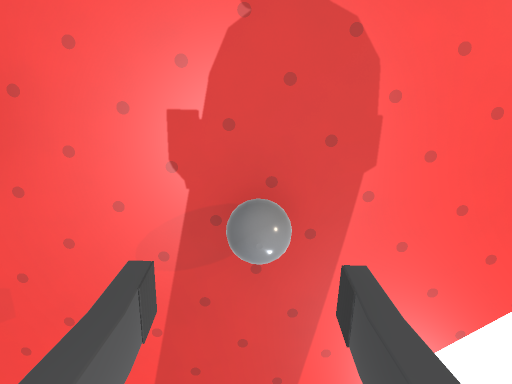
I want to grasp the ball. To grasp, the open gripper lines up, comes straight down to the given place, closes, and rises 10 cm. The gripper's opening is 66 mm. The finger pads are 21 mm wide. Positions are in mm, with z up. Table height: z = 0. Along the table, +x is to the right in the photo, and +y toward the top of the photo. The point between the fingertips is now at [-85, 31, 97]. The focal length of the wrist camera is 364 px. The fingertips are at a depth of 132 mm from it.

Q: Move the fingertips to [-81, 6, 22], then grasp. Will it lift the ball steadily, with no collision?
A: Yes

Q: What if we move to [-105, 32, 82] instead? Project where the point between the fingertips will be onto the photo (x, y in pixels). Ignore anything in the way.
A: [197, 265]

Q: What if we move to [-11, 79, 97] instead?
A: [476, 159]

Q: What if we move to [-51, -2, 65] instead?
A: [320, 310]

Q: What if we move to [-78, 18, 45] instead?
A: [263, 253]
